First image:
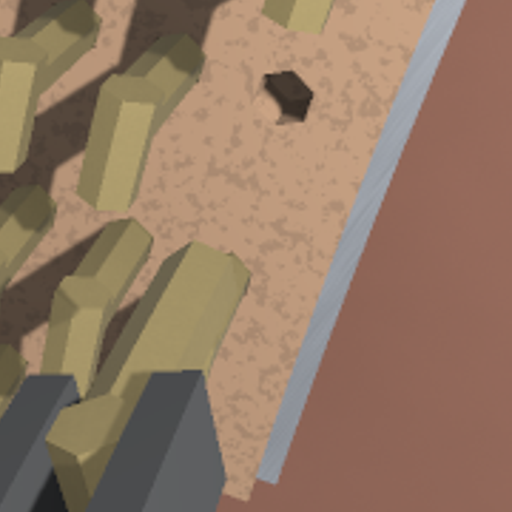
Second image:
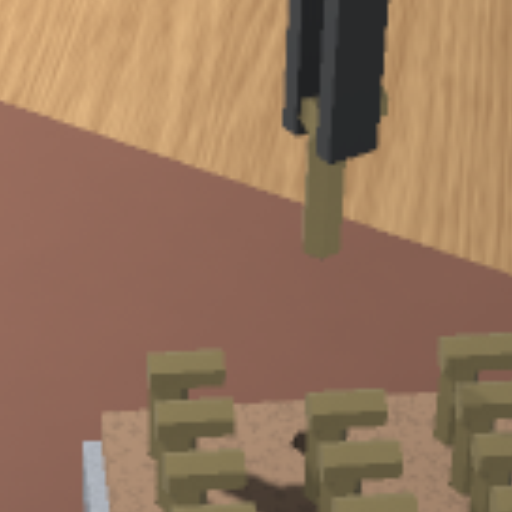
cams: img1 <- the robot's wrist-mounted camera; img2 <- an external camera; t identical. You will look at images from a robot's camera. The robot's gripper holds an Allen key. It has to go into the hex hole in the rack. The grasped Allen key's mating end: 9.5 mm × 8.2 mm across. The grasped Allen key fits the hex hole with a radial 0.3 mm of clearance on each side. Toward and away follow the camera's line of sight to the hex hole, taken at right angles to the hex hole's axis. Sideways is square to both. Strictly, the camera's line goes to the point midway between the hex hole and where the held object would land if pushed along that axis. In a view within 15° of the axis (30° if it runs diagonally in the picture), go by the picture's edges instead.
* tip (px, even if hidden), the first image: (202, 273)
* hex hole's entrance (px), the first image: (283, 98)
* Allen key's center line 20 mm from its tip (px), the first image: (153, 367)
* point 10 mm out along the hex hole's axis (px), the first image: (269, 121)
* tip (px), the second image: (320, 248)
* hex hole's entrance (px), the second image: (311, 442)
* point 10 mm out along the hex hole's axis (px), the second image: (313, 411)
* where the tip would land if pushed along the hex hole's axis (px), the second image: (309, 436)
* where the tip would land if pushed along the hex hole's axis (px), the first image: (296, 102)
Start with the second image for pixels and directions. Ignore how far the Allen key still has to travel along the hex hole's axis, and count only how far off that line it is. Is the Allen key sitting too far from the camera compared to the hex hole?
Yes
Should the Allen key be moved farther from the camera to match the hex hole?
No
